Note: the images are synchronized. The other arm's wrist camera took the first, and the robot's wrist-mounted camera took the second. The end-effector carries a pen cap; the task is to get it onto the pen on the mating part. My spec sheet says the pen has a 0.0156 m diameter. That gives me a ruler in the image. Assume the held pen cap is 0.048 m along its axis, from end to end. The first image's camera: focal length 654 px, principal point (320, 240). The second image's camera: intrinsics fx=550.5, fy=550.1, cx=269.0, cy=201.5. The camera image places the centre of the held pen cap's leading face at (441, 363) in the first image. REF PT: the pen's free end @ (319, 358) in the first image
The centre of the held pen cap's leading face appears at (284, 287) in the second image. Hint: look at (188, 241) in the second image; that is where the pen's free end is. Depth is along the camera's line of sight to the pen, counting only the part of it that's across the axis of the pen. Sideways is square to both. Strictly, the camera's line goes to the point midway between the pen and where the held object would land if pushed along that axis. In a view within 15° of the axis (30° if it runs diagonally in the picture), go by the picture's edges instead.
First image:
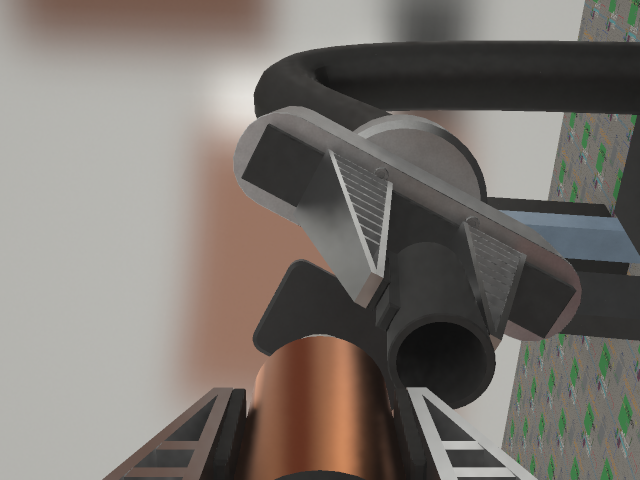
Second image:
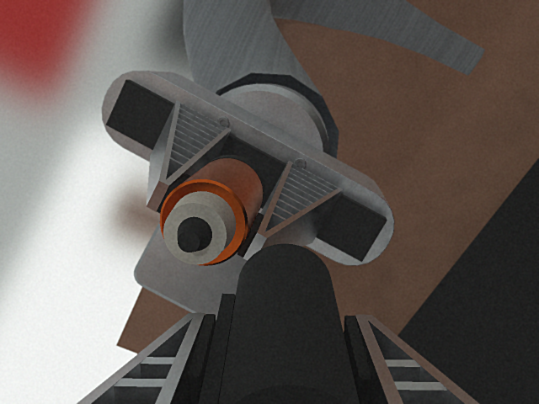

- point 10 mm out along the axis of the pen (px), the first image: (319, 337)
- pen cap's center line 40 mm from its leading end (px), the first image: (427, 289)
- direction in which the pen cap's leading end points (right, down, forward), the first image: [-0.10, 0.26, -0.96]
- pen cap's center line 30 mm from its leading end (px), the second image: (287, 370)
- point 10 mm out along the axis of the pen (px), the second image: (176, 256)
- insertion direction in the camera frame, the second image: [0.09, -0.21, 0.97]
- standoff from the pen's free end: 1 mm
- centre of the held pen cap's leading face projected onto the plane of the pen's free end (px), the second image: (284, 285)
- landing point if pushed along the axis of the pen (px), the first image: (442, 366)
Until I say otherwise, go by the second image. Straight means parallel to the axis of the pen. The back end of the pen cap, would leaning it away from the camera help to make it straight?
No
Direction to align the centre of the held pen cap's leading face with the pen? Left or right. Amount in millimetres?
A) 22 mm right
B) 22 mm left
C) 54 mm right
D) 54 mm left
B
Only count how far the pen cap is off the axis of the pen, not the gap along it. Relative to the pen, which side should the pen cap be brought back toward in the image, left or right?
Left
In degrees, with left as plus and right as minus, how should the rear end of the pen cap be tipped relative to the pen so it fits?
+5°
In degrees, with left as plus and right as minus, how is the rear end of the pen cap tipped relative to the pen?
-5°
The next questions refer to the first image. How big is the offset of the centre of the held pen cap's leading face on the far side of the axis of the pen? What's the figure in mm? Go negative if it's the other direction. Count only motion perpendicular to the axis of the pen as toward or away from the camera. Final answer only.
6
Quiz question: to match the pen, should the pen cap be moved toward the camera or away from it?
Toward it
